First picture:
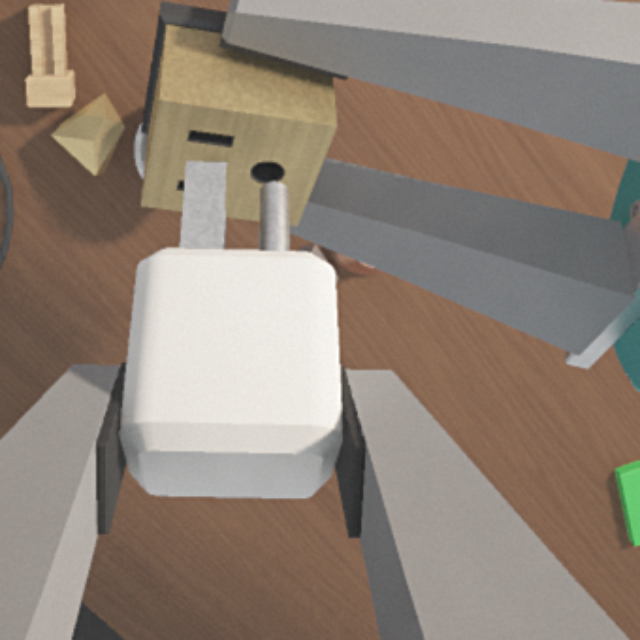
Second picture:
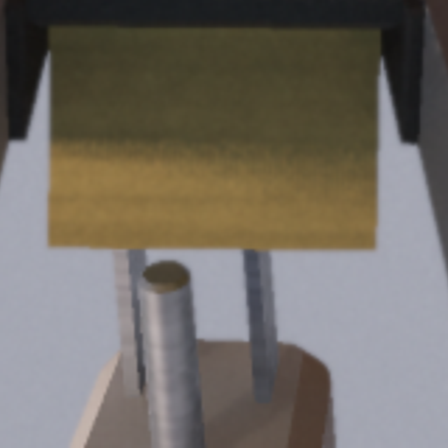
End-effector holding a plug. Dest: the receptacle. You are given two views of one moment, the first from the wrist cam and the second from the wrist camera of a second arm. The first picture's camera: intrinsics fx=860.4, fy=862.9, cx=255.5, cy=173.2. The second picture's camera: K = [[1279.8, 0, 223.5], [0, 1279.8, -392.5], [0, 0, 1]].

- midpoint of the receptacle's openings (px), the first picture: [234, 168]
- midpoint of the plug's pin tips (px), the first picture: [238, 187]
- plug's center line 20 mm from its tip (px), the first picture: [235, 296]
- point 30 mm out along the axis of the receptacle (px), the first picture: [231, 318]
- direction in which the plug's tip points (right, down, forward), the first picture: [0.01, -0.80, 0.60]
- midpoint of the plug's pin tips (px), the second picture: [177, 235]
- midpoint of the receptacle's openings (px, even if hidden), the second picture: [213, 161]
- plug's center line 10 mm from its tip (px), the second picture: [186, 338]
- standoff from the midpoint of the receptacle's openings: 7.0 mm
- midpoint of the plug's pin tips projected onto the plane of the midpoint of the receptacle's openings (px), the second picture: [178, 162]
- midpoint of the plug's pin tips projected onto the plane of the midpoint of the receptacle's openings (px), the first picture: [238, 155]
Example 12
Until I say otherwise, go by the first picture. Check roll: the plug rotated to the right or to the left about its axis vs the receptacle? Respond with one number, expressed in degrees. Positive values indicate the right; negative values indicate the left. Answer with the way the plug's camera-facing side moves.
-10
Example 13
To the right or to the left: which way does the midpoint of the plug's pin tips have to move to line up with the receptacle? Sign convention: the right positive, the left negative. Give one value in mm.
-0.8
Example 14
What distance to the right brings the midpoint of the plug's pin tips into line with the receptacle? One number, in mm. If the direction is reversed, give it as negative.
-0.8
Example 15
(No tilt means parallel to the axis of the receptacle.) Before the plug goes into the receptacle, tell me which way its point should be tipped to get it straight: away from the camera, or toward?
Away
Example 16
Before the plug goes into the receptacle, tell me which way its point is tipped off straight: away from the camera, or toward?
Toward
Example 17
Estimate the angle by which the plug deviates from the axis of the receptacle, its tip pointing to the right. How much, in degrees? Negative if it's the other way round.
1
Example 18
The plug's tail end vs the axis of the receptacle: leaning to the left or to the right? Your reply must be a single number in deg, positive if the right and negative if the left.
-1
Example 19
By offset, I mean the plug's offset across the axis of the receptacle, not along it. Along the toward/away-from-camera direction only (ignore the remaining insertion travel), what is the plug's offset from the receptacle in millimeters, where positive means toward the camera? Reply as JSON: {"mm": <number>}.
{"mm": 3.2}
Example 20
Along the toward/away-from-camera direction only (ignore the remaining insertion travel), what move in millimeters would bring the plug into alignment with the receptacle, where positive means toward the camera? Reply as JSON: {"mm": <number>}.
{"mm": -3.2}
